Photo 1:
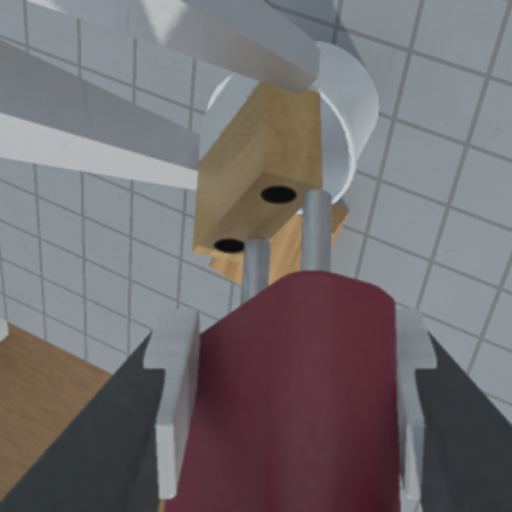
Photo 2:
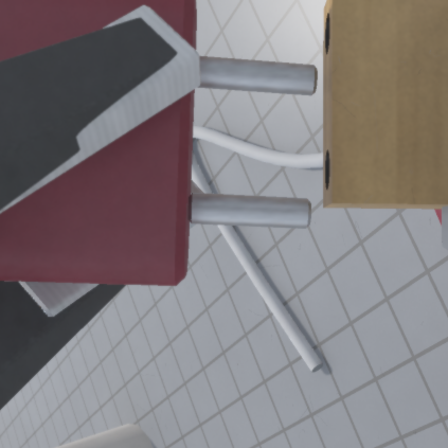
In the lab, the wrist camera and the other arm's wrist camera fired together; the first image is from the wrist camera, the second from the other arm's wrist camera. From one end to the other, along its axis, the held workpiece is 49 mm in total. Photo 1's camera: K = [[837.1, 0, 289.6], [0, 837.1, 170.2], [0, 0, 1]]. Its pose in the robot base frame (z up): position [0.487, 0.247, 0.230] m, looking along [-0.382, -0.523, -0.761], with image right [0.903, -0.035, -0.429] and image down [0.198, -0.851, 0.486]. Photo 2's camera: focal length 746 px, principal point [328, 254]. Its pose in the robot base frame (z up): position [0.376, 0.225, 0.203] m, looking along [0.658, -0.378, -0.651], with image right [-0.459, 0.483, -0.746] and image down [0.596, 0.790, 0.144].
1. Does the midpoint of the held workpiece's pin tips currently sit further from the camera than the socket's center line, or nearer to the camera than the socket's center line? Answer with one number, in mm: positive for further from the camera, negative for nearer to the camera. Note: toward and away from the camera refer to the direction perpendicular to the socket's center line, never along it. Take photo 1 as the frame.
-4.1
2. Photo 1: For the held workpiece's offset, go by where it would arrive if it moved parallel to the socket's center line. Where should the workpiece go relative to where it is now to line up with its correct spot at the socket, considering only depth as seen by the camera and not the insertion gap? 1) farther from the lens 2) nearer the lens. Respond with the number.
1
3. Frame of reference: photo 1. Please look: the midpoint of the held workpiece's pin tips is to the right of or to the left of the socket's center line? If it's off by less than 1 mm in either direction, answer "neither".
right
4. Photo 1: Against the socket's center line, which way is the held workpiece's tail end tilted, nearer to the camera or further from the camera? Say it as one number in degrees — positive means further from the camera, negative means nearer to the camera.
+1
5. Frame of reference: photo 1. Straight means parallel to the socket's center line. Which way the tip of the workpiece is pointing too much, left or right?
It points too much to the right.
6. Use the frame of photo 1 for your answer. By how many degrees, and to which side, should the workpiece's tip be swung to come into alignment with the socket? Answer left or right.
2 degrees, left
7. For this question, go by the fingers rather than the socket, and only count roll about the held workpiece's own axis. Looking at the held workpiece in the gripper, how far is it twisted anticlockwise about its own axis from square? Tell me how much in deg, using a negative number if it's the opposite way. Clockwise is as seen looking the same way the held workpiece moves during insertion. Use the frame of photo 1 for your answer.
-30
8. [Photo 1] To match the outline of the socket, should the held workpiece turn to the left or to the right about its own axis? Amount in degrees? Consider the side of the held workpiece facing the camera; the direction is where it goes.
3° left
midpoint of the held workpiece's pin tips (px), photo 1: [286, 219]
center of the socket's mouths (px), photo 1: [253, 221]
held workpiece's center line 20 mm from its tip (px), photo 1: [280, 340]
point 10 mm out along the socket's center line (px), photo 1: [251, 277]
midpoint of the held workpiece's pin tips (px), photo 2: [312, 147]
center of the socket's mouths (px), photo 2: [327, 101]
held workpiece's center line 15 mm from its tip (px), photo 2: [206, 140]
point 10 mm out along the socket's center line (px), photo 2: [255, 99]
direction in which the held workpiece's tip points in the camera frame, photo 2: [0.99, 0.04, 0.15]
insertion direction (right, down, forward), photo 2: [0.99, 0.00, 0.12]
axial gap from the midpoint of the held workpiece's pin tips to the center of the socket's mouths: 1.7 mm
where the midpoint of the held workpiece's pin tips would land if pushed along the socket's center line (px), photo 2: [324, 147]
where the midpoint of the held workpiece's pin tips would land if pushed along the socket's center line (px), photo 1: [286, 209]
